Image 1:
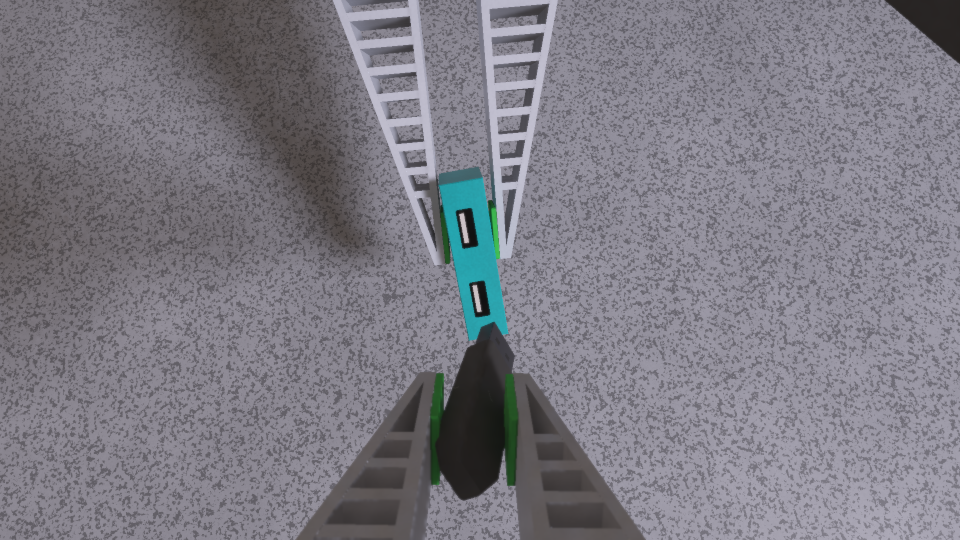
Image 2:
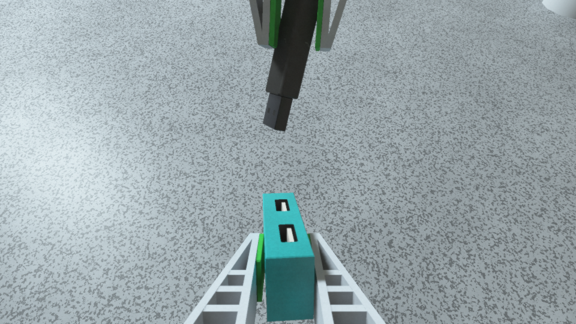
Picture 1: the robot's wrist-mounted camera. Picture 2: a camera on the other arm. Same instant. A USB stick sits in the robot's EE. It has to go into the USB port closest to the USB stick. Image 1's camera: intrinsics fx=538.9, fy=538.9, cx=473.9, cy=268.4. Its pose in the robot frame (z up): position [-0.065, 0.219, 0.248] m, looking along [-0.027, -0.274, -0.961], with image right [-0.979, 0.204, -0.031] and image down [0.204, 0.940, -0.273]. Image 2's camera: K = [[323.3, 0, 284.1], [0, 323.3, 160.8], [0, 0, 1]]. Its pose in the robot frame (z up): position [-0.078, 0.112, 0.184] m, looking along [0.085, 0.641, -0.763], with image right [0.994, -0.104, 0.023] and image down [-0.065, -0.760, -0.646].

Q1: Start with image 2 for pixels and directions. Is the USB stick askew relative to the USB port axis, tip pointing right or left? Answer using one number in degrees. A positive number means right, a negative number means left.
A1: -13.6
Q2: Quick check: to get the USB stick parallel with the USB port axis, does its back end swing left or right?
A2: Left
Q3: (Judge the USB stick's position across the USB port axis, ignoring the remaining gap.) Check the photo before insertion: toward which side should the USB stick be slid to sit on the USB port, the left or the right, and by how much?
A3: The right, 3.0 mm
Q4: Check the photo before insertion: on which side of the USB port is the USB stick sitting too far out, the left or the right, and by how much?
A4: The left, 3.0 mm
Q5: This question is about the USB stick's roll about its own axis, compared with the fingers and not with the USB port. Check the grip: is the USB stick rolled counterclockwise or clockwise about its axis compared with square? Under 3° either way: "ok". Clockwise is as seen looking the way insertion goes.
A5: Counterclockwise
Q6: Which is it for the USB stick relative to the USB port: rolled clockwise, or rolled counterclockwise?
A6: Counterclockwise
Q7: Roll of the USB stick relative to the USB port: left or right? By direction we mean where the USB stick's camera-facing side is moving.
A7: Right
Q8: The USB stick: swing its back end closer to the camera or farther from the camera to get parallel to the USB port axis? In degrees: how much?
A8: 1.2° closer
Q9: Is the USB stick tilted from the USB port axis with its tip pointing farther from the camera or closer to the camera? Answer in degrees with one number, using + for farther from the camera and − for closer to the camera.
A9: -1.2
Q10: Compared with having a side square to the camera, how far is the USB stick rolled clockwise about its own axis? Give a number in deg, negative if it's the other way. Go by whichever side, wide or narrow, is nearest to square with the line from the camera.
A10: -24.3
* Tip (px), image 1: [498, 341]
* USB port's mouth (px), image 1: [479, 299]
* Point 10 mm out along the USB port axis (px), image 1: [482, 311]
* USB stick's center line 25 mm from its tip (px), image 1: [483, 395]
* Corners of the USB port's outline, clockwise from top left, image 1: [468, 282], [484, 280], [490, 315], [475, 318]
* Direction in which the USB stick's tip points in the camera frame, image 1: [0.18, -0.38, 0.91]
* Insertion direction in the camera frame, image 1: [-0.06, -0.34, 0.94]
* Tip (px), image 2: [273, 127]
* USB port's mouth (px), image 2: [282, 204]
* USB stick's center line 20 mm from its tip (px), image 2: [285, 73]
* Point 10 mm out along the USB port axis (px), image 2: [281, 180]
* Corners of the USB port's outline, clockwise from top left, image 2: [274, 199], [287, 199], [290, 210], [276, 211]
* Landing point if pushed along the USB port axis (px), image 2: [274, 205]
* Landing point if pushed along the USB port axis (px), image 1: [488, 297]
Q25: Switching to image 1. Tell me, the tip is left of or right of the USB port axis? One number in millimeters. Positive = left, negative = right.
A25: -3.0
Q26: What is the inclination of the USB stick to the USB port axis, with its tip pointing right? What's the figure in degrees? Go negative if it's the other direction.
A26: 13.6
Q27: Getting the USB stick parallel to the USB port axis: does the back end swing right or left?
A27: Right
